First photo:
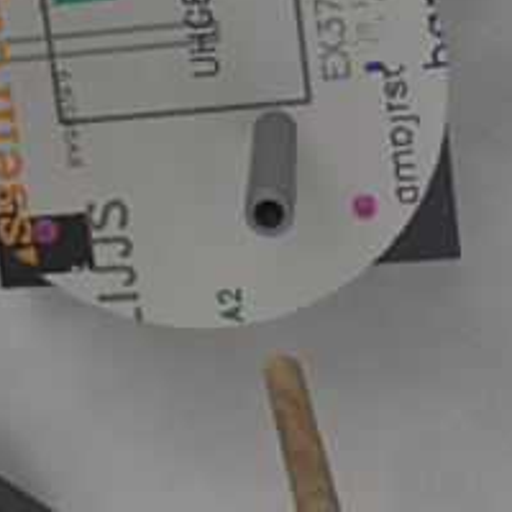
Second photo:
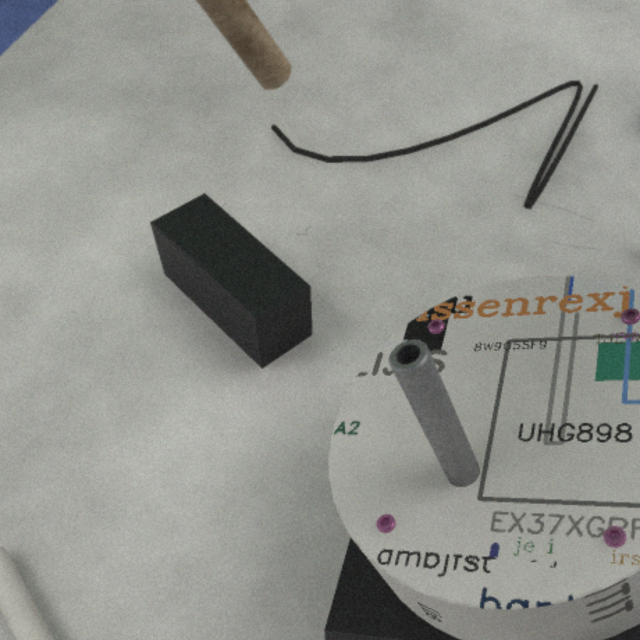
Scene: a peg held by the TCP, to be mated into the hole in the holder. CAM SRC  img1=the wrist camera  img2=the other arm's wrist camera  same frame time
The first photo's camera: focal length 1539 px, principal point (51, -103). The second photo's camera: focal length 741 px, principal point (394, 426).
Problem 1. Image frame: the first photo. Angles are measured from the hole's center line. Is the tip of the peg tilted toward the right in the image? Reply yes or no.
no
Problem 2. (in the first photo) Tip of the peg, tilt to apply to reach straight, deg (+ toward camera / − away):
-6°
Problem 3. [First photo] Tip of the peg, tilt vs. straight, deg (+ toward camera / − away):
6°
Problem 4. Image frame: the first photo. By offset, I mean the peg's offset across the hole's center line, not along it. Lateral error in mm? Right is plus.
2.8 mm
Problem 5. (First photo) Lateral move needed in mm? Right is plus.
-2.8 mm
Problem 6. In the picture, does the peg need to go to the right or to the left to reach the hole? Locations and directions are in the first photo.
It needs to go to the left.
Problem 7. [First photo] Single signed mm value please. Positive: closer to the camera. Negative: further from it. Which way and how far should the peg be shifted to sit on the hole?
-2.4
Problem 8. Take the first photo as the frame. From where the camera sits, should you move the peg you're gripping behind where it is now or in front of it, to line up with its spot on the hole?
Behind
